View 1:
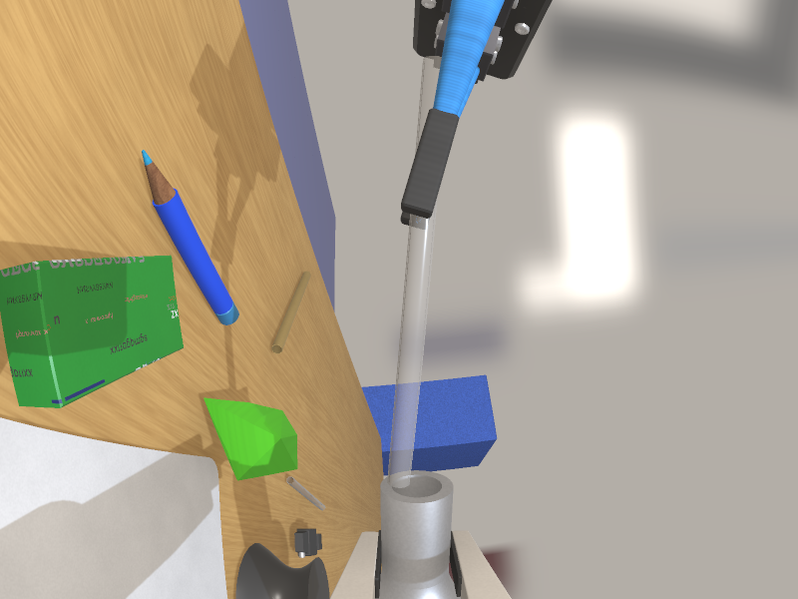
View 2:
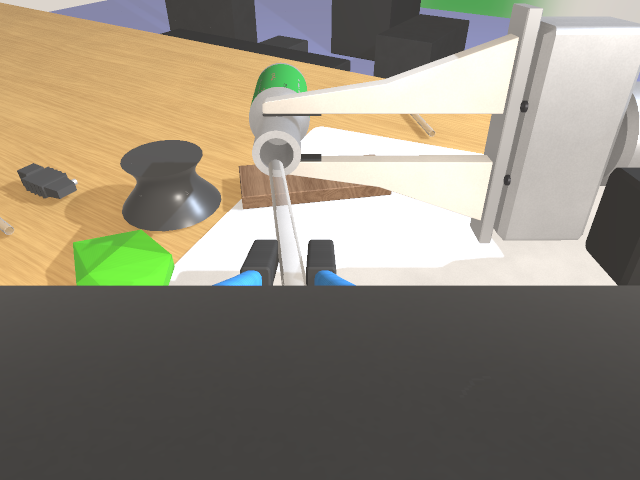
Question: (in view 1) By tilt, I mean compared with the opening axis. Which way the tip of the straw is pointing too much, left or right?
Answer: It points too much to the left.

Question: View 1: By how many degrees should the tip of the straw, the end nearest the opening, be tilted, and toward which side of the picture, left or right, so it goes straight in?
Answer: 5° to the right

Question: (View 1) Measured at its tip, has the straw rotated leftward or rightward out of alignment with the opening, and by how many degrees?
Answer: Leftward, 5°

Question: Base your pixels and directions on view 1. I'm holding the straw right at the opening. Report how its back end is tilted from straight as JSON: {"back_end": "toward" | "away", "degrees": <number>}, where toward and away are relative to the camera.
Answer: {"back_end": "toward", "degrees": 5}

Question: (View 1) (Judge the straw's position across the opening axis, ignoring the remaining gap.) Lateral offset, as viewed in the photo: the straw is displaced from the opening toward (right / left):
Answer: Left
